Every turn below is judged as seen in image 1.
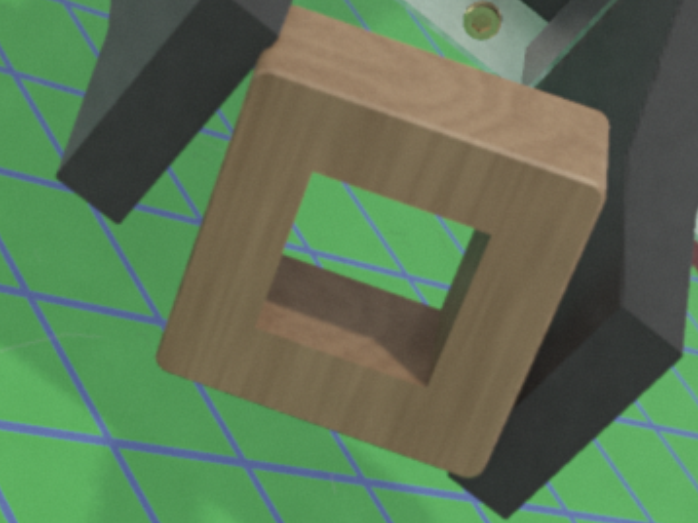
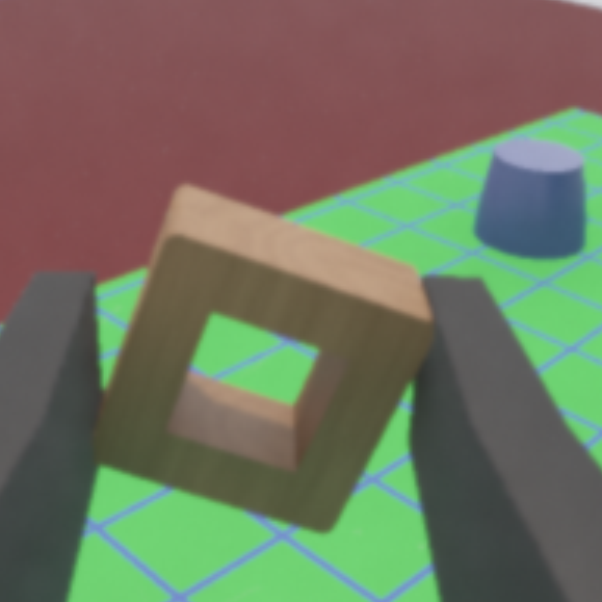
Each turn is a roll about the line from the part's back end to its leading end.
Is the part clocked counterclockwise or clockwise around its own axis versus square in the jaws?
counterclockwise
